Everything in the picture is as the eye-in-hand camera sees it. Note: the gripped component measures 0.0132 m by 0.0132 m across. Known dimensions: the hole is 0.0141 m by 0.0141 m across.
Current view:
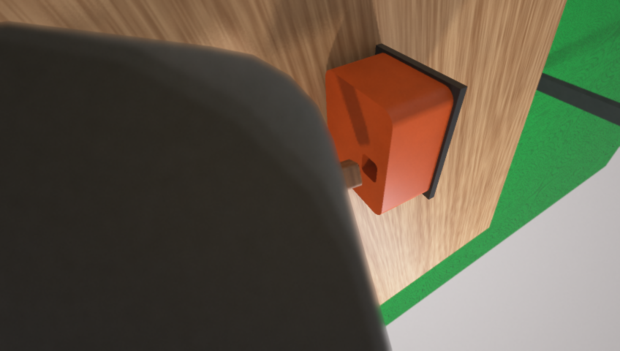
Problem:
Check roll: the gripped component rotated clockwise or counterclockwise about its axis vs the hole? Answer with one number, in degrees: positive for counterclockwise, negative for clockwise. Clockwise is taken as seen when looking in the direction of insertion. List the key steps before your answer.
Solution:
Across its leading end, its midline runs from x=353, y=161 to x=358, y=181
Matched to the hole, that would run from x=356, y=163 to x=355, y=179
So it's rolled about 26° counterclockwise
Answer: 26
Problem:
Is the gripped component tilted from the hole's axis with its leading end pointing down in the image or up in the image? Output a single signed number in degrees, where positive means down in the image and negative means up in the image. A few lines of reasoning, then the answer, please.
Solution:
Leading end at x=355, y=171
10 mm back along its center line: x=339, y=177
If it were straight, that would be at x=340, y=178
The difference has a component of 1.6 px up in the image
At about 1.87 px/mm, that's 1.6 / 1.87 = 0.9 mm
Its back end leans asin(0.9 / 10) = 5° that way, so its leading end points down in the image
Answer: 5
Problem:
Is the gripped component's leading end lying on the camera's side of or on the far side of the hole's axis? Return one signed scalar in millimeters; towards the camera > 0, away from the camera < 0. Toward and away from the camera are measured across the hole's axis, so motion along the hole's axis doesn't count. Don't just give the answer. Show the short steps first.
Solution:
Leading end at x=355, y=171, hole at x=369, y=168
Gap along the axis ≈ 9.8 mm
Pushed straight in, it lands at x=370, y=165
Its miss has a component of 2.8 px towards the camera
Scale that way ≈ 0.84 px/mm
Offset = 2.8 / 0.84 = 3.3 mm
Answer: 3.3
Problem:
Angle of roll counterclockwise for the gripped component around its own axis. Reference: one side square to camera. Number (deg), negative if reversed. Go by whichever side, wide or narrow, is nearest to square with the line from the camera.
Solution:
-21
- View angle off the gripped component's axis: 70 degrees
